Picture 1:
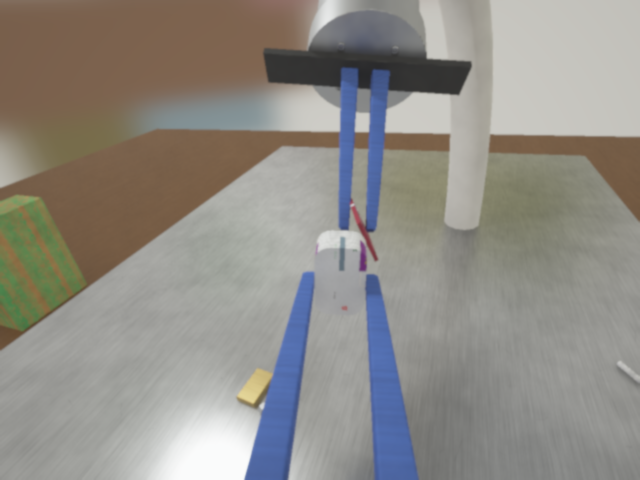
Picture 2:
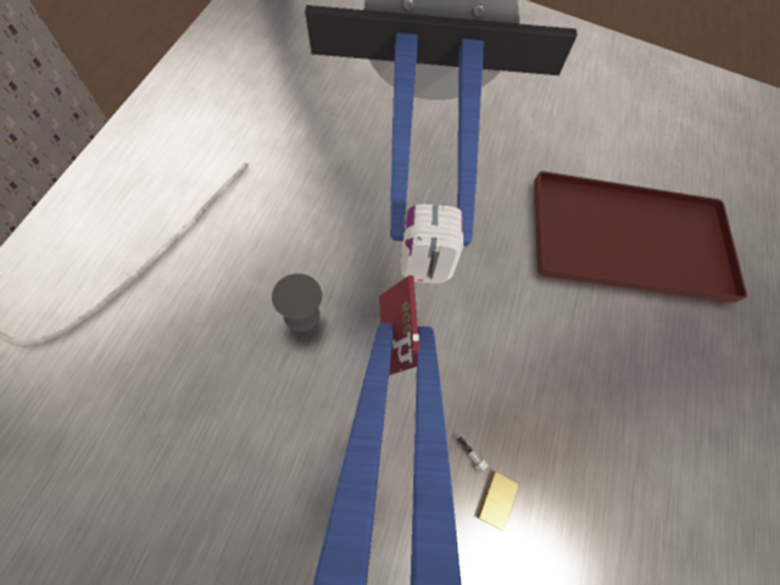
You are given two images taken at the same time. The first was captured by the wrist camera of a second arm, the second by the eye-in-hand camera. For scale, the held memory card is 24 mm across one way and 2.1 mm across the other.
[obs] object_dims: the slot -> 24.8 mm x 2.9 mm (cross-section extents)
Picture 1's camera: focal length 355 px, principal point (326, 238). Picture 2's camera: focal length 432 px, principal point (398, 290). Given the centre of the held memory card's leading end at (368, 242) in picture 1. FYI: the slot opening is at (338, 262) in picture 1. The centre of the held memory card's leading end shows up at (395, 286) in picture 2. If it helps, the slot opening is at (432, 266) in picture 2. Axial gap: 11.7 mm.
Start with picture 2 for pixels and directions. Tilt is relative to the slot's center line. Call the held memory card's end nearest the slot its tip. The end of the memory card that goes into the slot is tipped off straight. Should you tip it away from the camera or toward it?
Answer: away

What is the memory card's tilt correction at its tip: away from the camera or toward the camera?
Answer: The tip needs 4° away from the camera.

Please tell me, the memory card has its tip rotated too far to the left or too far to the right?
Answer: Too far to the left.

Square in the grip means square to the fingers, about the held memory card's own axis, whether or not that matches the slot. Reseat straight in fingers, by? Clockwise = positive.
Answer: -29°

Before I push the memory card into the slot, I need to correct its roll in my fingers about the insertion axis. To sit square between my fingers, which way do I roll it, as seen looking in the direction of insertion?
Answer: Counterclockwise

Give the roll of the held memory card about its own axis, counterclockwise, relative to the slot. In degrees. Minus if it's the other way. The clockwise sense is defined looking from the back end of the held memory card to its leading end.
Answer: -26

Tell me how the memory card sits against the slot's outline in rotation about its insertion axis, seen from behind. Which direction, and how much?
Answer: Clockwise, 26 degrees

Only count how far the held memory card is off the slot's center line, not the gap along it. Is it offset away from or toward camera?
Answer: Toward

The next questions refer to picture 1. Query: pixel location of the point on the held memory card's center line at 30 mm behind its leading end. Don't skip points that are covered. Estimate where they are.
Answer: (359, 217)

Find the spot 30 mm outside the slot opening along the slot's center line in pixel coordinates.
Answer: (340, 230)

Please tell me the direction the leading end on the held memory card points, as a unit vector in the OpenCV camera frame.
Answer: [0.07, 0.46, -0.88]

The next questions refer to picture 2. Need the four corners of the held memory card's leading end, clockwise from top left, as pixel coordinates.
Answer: (378, 295), (408, 274), (413, 275), (383, 296)

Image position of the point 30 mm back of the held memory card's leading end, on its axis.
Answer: (400, 365)

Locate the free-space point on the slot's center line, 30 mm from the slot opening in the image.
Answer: (429, 338)

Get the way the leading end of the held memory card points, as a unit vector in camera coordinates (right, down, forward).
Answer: [-0.06, -0.94, 0.33]

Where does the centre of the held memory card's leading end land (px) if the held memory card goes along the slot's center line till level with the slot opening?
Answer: (397, 258)

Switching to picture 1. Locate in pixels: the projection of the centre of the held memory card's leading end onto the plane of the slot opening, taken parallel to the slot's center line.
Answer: (369, 256)

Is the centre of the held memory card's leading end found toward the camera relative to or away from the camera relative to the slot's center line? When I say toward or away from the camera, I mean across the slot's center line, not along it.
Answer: Toward

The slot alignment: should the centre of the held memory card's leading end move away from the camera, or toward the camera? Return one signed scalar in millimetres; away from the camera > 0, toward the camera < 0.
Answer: 4

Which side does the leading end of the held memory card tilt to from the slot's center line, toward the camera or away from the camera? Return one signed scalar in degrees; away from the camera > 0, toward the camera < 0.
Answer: -4

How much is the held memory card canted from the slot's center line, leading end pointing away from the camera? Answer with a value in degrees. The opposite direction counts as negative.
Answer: -4
